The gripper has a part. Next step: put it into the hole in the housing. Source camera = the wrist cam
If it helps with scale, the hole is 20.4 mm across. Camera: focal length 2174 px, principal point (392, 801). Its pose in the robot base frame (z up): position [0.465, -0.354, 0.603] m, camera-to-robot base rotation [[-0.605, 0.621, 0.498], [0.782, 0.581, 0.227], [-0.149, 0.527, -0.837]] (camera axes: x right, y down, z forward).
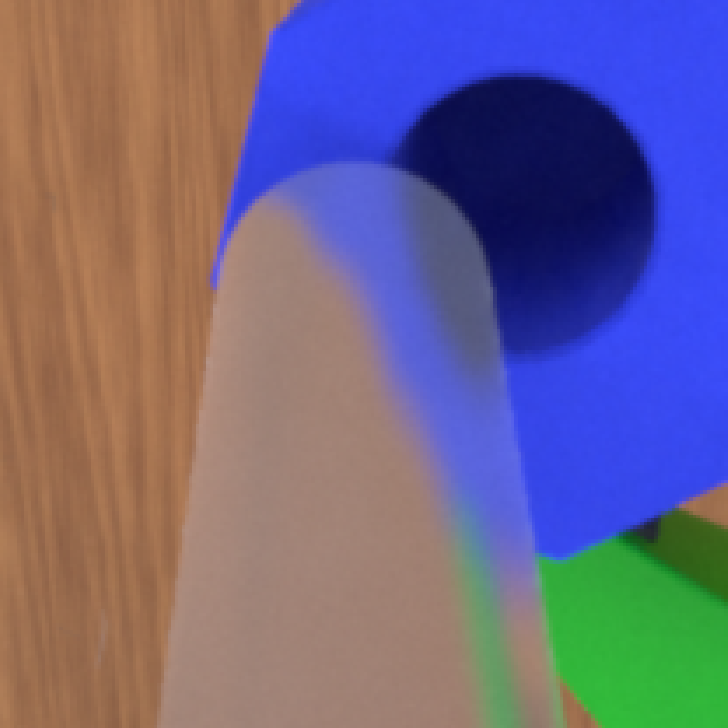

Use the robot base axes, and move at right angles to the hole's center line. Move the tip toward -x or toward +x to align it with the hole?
-x
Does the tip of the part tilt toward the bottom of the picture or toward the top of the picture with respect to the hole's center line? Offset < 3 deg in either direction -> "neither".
up
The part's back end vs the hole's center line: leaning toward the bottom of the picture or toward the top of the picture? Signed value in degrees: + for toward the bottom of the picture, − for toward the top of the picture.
+5
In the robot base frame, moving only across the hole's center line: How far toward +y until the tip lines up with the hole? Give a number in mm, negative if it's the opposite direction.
+6.3
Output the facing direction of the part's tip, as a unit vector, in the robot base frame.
[0.09, -0.14, -0.99]
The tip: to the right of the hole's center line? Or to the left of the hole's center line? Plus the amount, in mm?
left, 12.0 mm
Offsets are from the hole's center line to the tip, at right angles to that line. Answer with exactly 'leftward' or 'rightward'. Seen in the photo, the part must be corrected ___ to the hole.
rightward
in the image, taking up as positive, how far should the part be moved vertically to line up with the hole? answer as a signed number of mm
+5.1 mm
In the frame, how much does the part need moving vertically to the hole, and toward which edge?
5.1 mm, toward the top edge
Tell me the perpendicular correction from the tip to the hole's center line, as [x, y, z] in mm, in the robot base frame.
[-11.4, 6.3, -0.9]
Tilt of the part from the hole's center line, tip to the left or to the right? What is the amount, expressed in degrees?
left, 7 deg
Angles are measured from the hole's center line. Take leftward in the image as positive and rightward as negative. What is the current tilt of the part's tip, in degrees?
7°
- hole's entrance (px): (517, 219)
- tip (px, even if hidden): (353, 288)
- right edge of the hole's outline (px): (656, 223)
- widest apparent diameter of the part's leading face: 216 px
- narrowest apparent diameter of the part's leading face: 207 px
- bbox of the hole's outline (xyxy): [379, 76, 656, 355]
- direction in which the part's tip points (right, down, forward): [-0.02, -0.54, 0.84]
